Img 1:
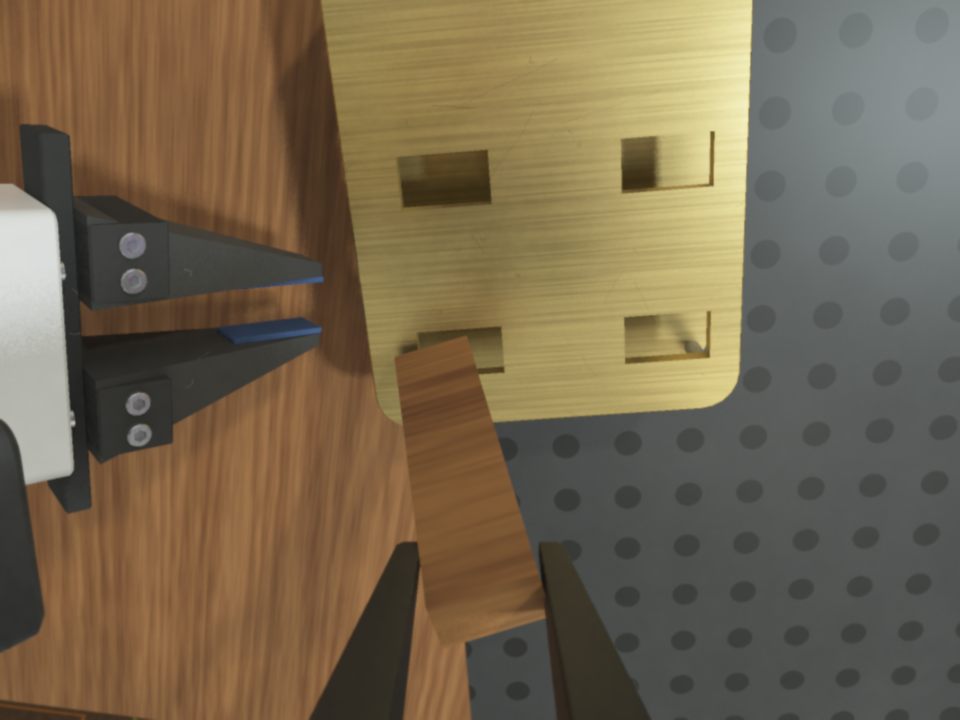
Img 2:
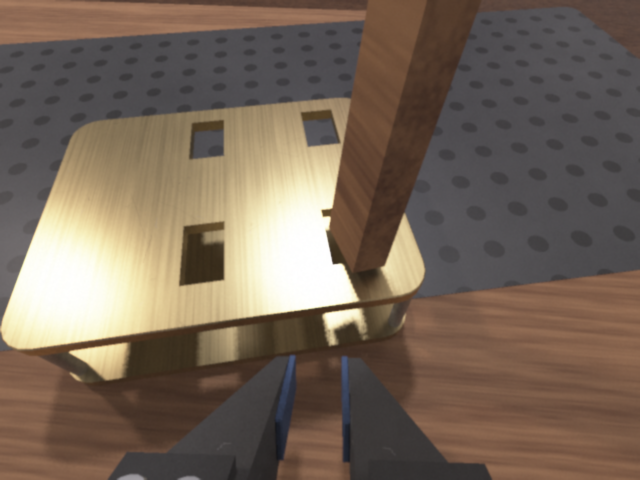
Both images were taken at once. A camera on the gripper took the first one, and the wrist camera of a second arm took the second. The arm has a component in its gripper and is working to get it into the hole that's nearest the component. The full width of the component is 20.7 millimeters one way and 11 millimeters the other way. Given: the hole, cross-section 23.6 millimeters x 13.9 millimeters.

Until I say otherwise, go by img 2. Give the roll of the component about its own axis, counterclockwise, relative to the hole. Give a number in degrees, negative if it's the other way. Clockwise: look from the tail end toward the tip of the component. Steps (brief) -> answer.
Across its tip, its midline runs from (339, 248) to (370, 242)
Matched to the hole, that would run from (338, 246) to (371, 245)
So it's rolled about 10° counterclockwise
Answer: +10
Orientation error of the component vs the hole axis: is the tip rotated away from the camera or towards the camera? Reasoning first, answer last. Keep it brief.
If it were straight, the component would be seen about 35° from end-on
It's seen about 46° from end-on
Its tail end leans 46 - 35 = 11° away from the camera, so its tip points towards the camera
Answer: Towards
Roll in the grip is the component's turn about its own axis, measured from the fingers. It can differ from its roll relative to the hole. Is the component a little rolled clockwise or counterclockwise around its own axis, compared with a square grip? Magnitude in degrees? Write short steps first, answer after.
Across its tip, its midline runs from (339, 248) to (370, 242)
Square in the fingers, that would run from (338, 245) to (372, 245)
So it's rolled about 14° counterclockwise
Answer: 14° counterclockwise
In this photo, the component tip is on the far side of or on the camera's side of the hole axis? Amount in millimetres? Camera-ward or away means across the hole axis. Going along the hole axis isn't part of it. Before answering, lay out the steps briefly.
Img 2: tip at (355, 245), hole at (346, 233)
Img 1: tip at (435, 362), hole at (460, 352)
Let g be the gap along the axis, d the offset away from img 2's camera, and s the offset to the right in img 2
s ≈ 3.5 mm
In img 2 it looks -3.7 mm out along the axis: 0.6 g + 0.8 d - 0.02 s = -3.7
In img 1 it looks -6.6 mm across the axis (right is positive): 0.99 d - 0.12 s = -6.6
Solving: g = 2.3 mm, d = -6.2 mm
Answer: 6.2 mm to the camera's side
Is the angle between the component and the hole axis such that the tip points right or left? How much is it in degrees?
5° left
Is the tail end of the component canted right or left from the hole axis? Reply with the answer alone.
Right
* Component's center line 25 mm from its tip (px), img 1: (446, 410)
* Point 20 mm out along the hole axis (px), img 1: (458, 380)
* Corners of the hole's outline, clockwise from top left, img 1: (416, 332), (501, 326), (504, 372), (421, 378)
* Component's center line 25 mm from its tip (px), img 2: (372, 181)
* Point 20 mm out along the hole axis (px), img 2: (350, 192)
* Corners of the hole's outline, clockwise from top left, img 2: (320, 209), (358, 204), (374, 259), (332, 265)
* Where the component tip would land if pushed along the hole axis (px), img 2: (354, 249)
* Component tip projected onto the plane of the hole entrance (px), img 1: (436, 359)
